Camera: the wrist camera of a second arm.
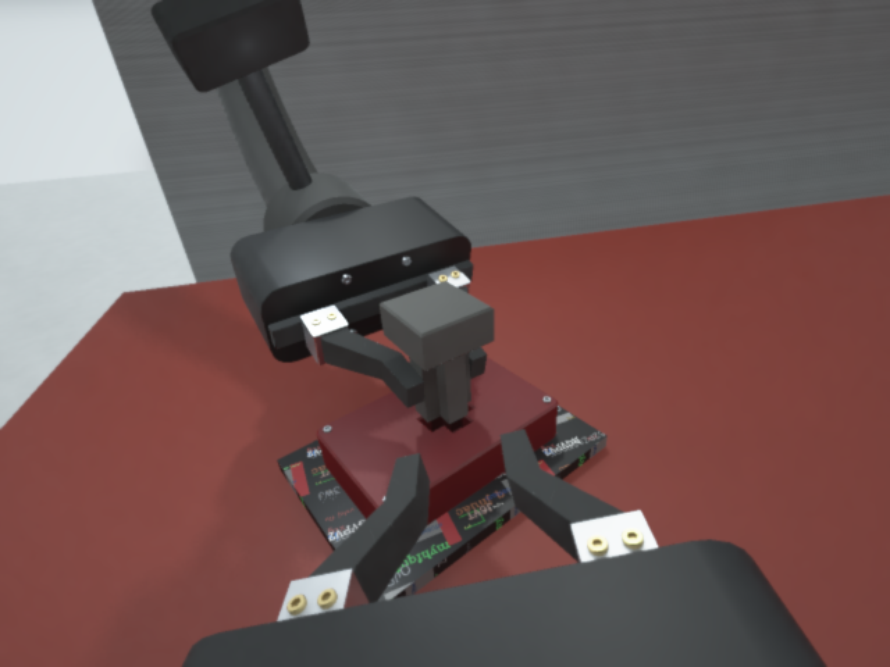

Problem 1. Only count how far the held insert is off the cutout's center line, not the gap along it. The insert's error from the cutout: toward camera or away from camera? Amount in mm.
Toward camera, 6.1 mm.
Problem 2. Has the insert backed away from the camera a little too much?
No
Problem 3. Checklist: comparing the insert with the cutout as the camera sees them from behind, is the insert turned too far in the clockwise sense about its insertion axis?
Yes
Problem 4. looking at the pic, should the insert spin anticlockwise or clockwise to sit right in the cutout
anticlockwise
